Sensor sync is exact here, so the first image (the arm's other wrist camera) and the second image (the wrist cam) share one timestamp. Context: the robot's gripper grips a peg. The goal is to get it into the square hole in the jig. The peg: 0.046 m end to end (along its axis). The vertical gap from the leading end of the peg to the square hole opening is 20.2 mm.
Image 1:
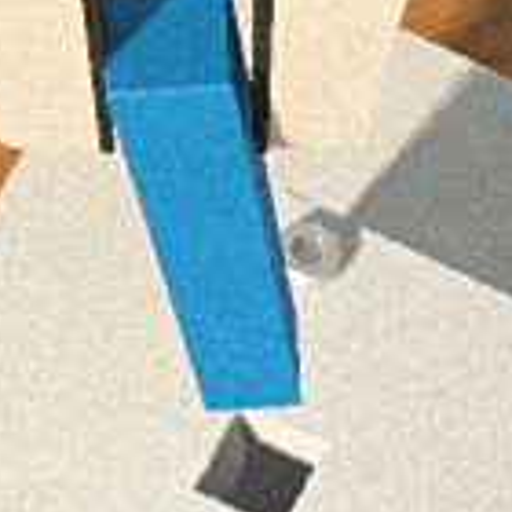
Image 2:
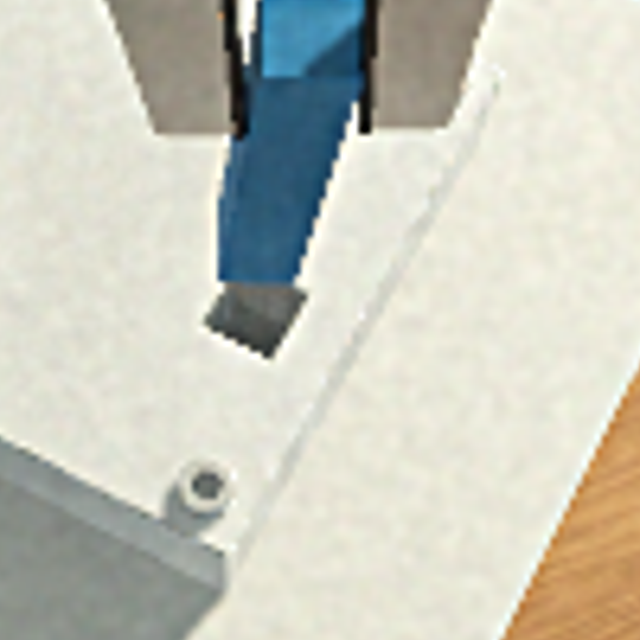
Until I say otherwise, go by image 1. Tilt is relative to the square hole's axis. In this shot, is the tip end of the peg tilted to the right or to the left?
It's tilted to the right.
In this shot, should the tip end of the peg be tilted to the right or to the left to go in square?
It should be tilted to the left.
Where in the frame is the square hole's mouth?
(260, 468)
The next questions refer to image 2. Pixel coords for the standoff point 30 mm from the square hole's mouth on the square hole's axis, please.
(261, 197)
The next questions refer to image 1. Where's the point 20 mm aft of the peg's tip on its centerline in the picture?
(221, 245)
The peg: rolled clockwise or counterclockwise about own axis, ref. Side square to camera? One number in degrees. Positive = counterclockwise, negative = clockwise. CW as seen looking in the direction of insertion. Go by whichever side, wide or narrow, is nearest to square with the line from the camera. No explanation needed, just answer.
-11
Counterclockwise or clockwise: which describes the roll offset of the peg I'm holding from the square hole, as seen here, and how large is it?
Counterclockwise, 29°.
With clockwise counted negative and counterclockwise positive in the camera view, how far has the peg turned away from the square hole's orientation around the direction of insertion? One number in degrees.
+29°
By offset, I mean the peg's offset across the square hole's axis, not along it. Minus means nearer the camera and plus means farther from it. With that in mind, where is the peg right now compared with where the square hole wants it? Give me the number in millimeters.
+1 mm
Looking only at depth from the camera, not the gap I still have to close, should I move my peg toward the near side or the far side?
Toward the near side.
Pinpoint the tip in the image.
(252, 366)
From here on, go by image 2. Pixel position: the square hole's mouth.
(254, 309)
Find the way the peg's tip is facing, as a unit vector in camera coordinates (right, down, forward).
[-0.22, 0.12, 0.97]
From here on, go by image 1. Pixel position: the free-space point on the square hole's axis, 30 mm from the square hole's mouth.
(243, 325)
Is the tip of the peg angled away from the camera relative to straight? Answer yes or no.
no
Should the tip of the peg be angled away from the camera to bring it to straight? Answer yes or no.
yes
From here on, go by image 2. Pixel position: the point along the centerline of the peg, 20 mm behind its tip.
(276, 168)
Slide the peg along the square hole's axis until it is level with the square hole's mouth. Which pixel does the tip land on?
(252, 318)
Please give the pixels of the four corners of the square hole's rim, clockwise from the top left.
(238, 259), (308, 294), (270, 360), (199, 325)
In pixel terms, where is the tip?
(256, 247)
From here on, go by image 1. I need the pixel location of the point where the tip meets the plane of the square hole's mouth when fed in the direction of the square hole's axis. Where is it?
(262, 457)
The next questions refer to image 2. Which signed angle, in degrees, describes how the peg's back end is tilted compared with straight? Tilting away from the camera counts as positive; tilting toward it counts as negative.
-2°
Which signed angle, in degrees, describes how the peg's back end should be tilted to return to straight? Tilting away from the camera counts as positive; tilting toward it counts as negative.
+2°
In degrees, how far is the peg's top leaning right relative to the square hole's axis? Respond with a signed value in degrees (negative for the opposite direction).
4
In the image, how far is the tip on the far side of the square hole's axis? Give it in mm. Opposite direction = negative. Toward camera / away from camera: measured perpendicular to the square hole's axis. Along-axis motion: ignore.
-1
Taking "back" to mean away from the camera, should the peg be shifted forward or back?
back
